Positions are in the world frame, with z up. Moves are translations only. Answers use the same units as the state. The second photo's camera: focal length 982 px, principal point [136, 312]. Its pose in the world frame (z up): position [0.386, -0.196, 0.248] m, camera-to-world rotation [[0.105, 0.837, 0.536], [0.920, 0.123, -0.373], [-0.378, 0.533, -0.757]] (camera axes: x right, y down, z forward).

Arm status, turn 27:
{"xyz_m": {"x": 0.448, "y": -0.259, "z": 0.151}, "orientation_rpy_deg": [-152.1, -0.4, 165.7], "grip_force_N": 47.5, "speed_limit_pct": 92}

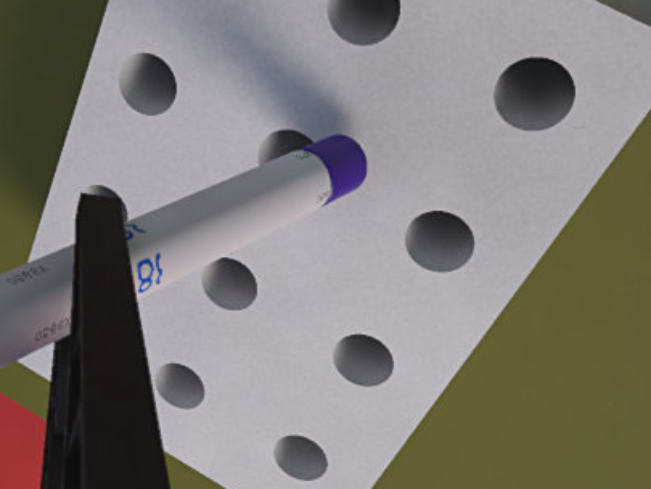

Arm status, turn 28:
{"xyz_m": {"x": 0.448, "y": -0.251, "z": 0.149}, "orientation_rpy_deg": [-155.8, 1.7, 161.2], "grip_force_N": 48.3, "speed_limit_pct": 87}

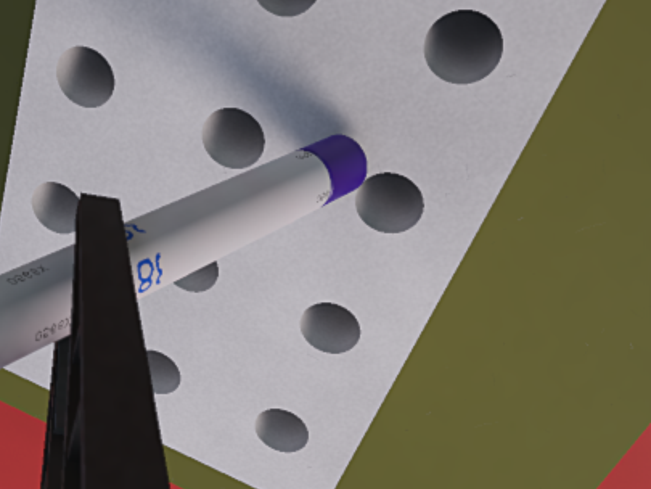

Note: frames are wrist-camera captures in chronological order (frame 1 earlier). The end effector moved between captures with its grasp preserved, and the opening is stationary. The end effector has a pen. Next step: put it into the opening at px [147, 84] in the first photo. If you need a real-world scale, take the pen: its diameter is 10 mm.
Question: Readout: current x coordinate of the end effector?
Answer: 0.448

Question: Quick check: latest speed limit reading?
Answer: 87%

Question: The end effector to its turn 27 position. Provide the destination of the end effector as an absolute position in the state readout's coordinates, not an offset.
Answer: {"x": 0.448, "y": -0.259, "z": 0.151}
